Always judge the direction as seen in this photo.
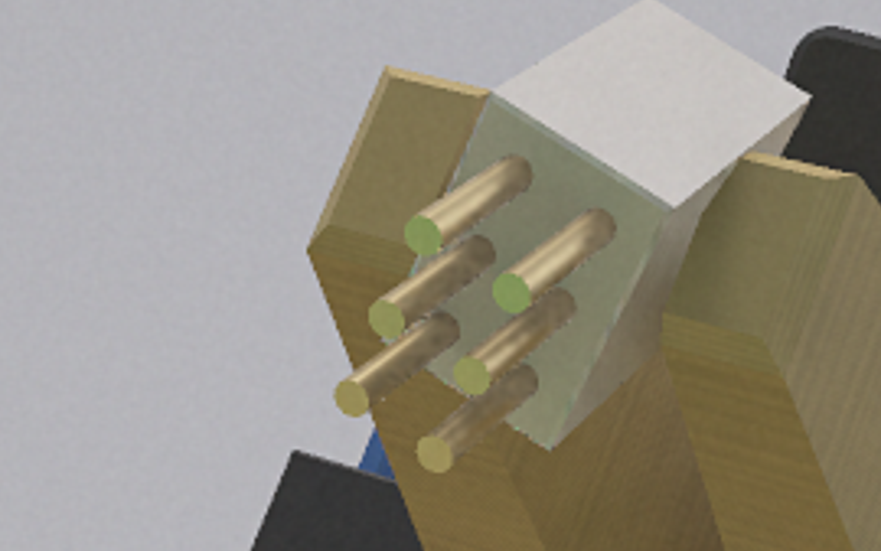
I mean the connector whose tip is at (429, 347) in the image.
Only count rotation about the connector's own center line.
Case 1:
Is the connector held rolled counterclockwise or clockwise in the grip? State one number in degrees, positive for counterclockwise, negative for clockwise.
-20
